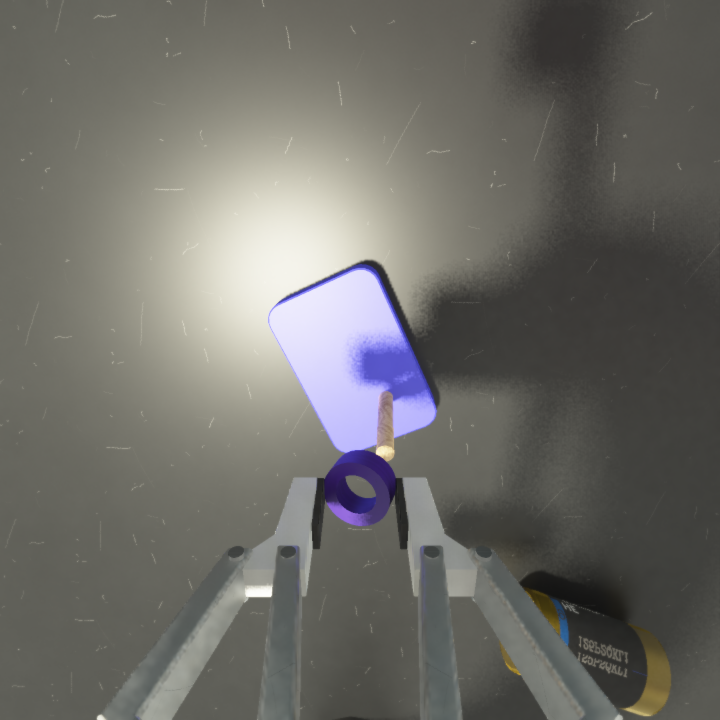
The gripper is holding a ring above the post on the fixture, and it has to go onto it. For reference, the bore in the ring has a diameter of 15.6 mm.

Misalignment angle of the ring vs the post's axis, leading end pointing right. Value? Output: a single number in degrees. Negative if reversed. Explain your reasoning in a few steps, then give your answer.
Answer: Leading end at (364, 479)
10 mm back along its center line: (356, 493)
If it were straight, that would be at (363, 496)
The difference has a component of 6.9 px left
At about 2.72 px/mm, that's 6.9 / 2.72 = 2.5 mm
Its rear end leans asin(2.5 / 10) = 14° that way, so its leading end points right
Answer: +14

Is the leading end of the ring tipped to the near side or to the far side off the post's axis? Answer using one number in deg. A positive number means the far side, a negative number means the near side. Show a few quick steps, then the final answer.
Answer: Leading end at (364, 479)
10 mm back along its center line: (356, 493)
If it were straight, that would be at (363, 496)
The difference has a component of 1.8 px to the near side
At about 2.26 px/mm, that's 1.8 / 2.26 = 0.8 mm
Its rear end leans asin(0.8 / 10) = 5° that way, so its leading end points to the far side
Answer: +5
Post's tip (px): (385, 453)
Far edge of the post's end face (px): (384, 461)
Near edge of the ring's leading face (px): (366, 450)
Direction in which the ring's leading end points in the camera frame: [0.31, -0.25, 0.92]
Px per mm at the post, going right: 2.3
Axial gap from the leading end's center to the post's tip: 21.7 mm
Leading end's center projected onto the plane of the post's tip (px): (367, 449)
